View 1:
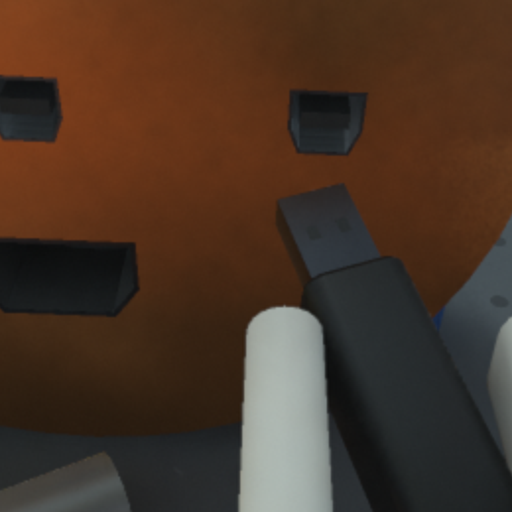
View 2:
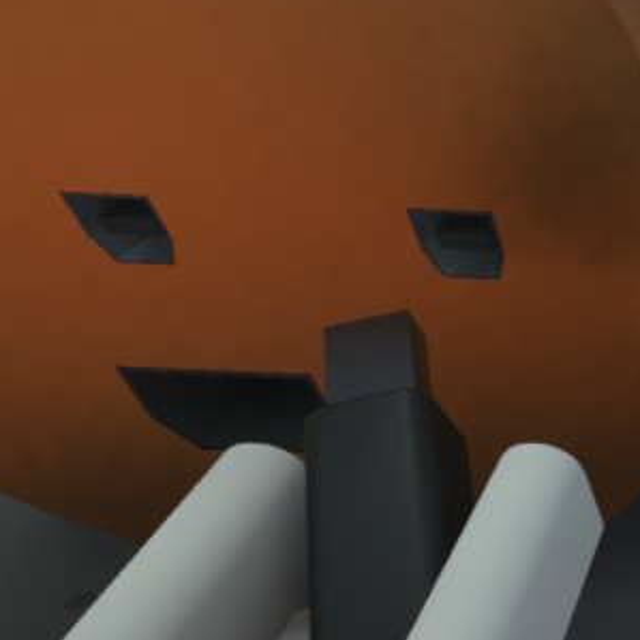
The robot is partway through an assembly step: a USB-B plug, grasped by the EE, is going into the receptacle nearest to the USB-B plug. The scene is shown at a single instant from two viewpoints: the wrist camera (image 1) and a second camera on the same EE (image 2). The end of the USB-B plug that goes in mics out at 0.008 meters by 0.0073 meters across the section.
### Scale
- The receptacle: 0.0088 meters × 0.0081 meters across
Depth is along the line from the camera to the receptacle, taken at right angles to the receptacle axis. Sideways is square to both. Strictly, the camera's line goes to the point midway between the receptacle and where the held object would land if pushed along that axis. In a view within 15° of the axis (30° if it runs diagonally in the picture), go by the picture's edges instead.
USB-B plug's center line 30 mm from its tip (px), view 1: (414, 441)
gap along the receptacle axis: 16.4 mm
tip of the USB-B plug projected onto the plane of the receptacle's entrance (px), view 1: (304, 137)
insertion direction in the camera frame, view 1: [0.00, -0.69, 0.73]
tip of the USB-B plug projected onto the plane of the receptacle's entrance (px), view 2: (444, 259)
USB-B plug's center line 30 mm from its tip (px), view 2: (402, 589)
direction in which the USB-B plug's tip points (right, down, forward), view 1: [-0.34, -0.83, 0.45]
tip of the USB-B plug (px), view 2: (382, 338)
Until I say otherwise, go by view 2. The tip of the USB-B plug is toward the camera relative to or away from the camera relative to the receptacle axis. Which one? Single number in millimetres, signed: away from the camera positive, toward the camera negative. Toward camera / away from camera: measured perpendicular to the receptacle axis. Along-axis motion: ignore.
3.3
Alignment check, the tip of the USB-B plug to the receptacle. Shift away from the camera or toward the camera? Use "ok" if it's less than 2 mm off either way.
toward
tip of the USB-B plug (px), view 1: (307, 210)
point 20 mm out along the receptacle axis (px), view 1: (333, 214)
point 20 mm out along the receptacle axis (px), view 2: (385, 342)
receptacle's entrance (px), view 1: (325, 123)
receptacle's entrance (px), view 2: (461, 245)
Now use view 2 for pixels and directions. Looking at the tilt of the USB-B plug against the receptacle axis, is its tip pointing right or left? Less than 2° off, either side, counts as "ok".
left
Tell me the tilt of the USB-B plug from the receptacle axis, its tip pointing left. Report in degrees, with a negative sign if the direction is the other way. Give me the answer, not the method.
26
